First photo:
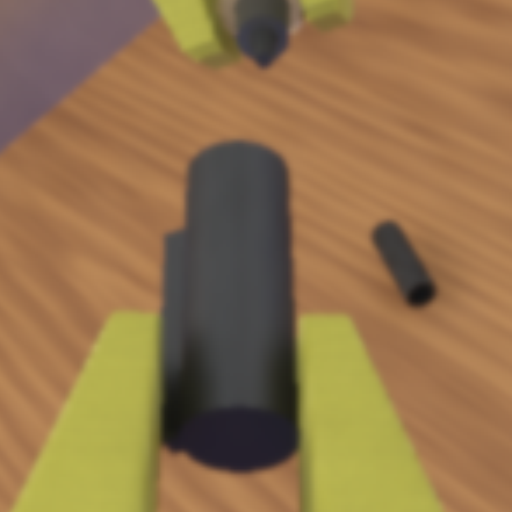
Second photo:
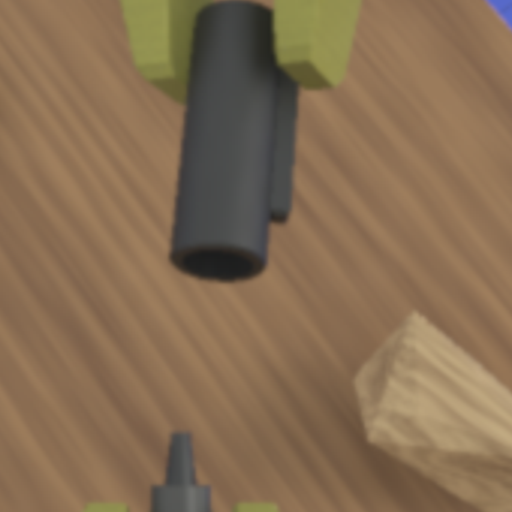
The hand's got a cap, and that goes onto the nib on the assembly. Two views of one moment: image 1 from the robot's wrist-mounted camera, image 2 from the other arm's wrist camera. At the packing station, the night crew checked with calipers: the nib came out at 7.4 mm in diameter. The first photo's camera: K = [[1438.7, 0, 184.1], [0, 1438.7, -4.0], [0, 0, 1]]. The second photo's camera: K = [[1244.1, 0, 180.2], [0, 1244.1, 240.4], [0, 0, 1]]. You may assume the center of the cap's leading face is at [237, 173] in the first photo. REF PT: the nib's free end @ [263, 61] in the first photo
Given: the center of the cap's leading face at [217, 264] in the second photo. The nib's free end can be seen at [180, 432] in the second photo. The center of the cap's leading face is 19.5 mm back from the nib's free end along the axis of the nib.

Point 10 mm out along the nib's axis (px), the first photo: [265, 102]
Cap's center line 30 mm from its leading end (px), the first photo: [239, 409]
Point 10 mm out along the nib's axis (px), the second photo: [180, 343]
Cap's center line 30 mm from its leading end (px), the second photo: [237, 47]
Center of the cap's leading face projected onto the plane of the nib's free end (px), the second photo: [218, 432]
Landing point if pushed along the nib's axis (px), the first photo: [237, 87]
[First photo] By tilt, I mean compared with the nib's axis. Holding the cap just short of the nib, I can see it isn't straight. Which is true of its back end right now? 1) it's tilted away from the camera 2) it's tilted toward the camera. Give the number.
1
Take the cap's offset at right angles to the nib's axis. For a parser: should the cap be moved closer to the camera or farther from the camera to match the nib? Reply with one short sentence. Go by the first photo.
It should be moved closer to the camera.
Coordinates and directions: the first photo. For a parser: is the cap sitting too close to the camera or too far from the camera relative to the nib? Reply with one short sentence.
It is too far from the camera.
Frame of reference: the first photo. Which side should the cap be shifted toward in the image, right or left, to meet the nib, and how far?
Right, 3.3 mm
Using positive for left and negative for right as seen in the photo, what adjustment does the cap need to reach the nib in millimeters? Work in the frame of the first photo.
-3.3 mm
